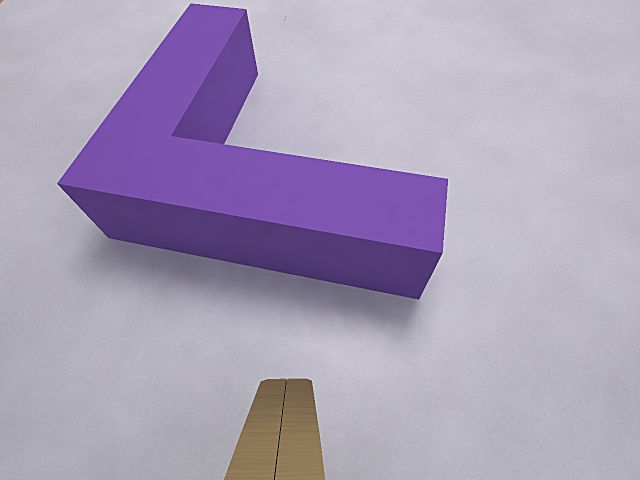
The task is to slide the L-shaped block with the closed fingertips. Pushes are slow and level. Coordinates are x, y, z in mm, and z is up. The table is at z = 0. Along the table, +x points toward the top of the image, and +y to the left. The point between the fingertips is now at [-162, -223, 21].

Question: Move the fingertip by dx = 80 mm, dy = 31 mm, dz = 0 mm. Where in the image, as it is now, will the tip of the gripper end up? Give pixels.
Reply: [210, 150]

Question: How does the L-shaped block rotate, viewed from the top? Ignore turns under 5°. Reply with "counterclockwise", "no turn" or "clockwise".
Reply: no turn
